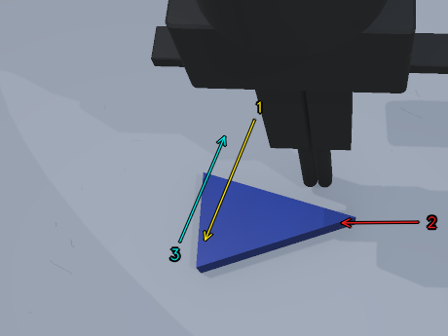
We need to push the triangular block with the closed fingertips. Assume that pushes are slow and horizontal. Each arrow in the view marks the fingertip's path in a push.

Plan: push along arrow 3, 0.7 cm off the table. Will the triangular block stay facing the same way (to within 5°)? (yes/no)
no
